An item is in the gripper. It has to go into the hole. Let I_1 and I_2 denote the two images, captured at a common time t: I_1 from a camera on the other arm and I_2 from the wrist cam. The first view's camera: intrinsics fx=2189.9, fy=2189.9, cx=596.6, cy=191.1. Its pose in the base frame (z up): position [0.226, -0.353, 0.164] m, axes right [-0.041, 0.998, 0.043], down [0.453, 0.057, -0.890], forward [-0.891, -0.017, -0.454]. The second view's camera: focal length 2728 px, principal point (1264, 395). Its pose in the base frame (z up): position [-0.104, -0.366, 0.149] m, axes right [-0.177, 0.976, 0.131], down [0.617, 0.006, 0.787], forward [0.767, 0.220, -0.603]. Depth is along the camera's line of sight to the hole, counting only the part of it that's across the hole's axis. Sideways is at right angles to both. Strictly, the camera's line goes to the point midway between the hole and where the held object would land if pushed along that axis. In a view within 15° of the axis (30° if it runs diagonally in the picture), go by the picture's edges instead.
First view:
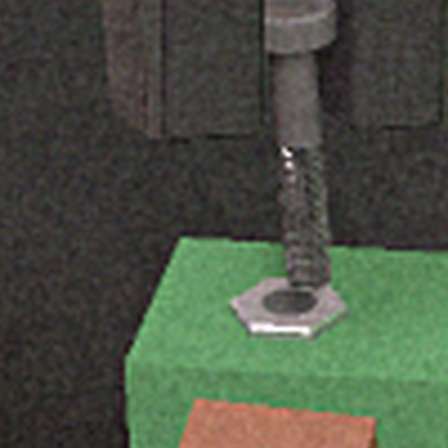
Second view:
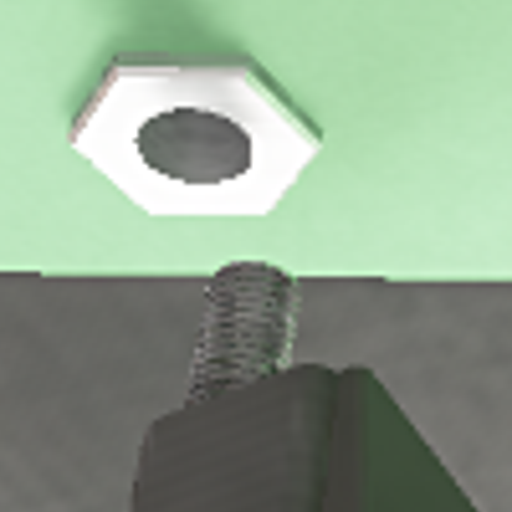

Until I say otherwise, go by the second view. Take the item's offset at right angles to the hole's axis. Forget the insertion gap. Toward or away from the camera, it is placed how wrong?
Too far away from the camera
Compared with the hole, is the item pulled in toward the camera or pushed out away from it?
Pushed out
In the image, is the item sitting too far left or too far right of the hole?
Right
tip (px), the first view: (309, 282)
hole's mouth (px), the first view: (289, 301)
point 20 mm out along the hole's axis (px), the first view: (285, 141)
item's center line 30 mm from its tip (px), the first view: (290, 26)
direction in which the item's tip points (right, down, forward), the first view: [0.01, 0.89, 0.45]
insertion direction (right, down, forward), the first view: [-0.04, 0.89, 0.45]
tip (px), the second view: (255, 287)
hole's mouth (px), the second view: (194, 147)
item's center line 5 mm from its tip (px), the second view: (242, 356)
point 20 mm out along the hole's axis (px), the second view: (153, 434)
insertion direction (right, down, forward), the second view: [-0.13, -0.79, 0.60]
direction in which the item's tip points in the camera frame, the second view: [-0.08, -0.78, 0.62]
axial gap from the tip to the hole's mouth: 6 mm
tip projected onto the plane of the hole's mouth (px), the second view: (265, 211)
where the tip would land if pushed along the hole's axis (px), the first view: (310, 326)
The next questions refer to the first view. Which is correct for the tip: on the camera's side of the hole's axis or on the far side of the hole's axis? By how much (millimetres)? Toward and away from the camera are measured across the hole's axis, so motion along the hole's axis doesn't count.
camera's side, 6 mm
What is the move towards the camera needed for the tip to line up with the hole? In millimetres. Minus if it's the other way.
-6
